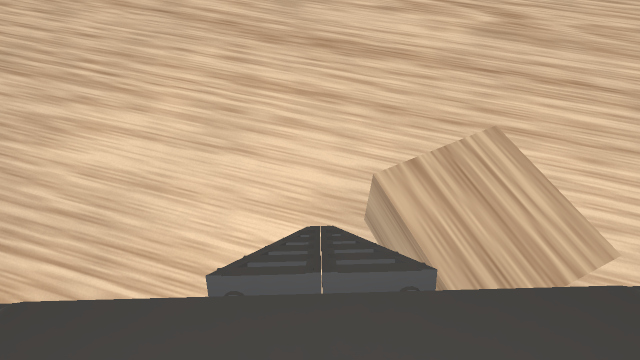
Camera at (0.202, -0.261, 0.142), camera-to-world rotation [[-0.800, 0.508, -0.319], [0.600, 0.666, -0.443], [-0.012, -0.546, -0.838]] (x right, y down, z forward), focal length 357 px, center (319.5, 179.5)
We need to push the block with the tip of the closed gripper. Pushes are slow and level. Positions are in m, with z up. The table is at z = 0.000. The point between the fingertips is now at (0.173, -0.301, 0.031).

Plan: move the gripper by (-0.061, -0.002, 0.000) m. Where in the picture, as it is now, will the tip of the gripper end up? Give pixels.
(441, 146)

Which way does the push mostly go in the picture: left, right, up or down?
right

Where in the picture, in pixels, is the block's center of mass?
(469, 234)

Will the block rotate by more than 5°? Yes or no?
Yes

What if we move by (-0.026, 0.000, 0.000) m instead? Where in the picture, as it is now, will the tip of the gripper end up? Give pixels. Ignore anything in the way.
(378, 196)

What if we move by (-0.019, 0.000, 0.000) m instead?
(362, 206)

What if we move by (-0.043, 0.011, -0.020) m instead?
(422, 217)
